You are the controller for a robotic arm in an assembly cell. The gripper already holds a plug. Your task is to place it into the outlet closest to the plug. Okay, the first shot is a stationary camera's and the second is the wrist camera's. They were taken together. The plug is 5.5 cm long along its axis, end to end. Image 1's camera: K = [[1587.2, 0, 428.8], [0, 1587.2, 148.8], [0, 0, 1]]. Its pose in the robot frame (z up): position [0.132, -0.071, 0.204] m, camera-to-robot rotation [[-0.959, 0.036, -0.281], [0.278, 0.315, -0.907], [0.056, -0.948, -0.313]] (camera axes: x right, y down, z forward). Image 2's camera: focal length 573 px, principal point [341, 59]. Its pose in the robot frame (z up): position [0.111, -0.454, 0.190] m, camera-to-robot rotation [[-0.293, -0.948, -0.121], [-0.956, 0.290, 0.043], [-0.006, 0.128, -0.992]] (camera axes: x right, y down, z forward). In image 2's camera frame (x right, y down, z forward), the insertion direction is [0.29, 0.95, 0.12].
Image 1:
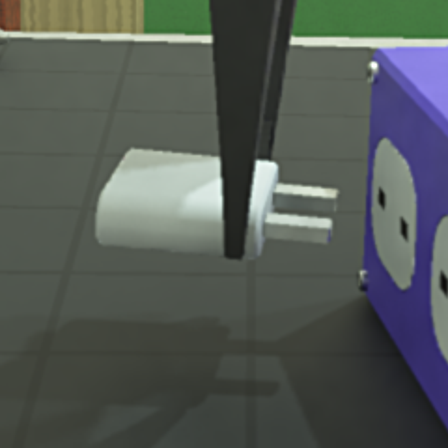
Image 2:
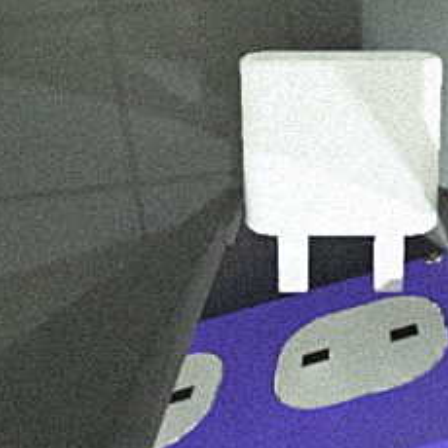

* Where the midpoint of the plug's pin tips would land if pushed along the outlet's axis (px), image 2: [359, 345]
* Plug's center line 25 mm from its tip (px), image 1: [234, 206]
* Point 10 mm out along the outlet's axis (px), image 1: [354, 215]
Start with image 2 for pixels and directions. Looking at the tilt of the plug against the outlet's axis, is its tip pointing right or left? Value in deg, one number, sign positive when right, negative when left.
-16
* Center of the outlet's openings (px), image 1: [392, 213]
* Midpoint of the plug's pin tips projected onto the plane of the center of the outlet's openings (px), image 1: [392, 213]
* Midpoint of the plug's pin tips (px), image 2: [341, 288]
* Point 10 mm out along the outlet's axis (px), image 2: [347, 307]
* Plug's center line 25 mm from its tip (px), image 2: [341, 187]
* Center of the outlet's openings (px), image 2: [359, 345]
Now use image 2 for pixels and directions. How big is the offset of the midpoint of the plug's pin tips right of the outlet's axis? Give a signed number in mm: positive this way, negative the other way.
0.0
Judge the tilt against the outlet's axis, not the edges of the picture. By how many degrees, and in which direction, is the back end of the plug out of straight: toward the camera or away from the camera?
5°, toward the camera
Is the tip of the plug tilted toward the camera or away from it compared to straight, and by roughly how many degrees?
Away from the camera, 5°
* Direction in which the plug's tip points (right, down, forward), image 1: [1.00, 0.10, 0.02]
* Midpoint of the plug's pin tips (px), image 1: [334, 215]
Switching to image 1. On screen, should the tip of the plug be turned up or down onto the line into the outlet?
up
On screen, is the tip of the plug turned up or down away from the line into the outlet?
down
